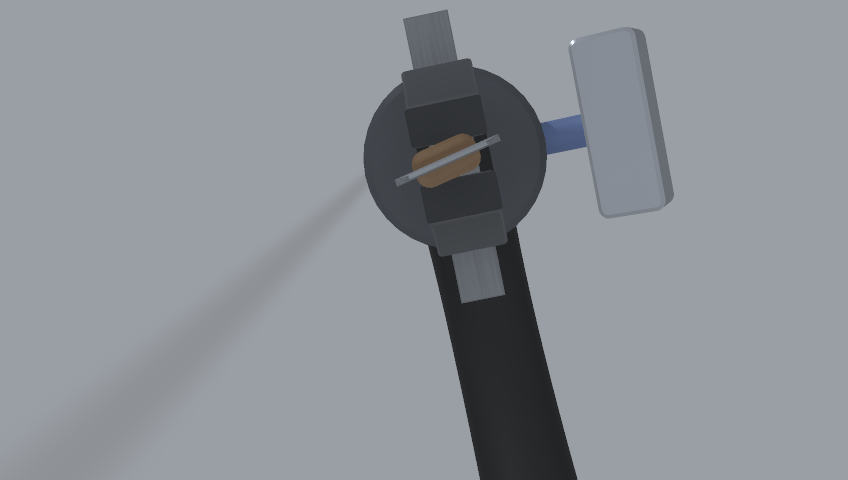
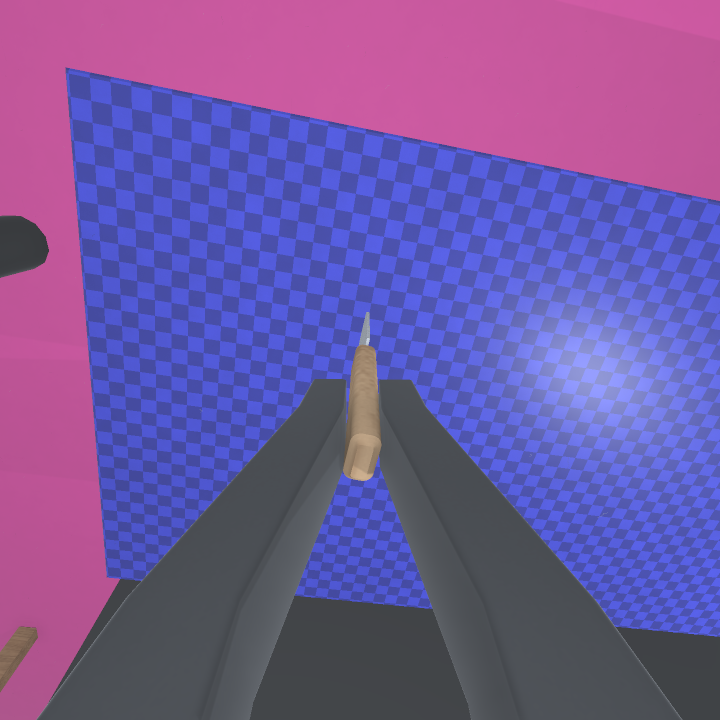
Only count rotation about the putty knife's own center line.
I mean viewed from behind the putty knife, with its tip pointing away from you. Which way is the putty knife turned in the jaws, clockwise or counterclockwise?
clockwise
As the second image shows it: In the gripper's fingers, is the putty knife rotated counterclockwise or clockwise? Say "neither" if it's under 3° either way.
clockwise
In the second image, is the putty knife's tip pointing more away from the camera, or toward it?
away
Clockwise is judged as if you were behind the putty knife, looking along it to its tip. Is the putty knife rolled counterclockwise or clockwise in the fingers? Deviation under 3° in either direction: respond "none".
clockwise
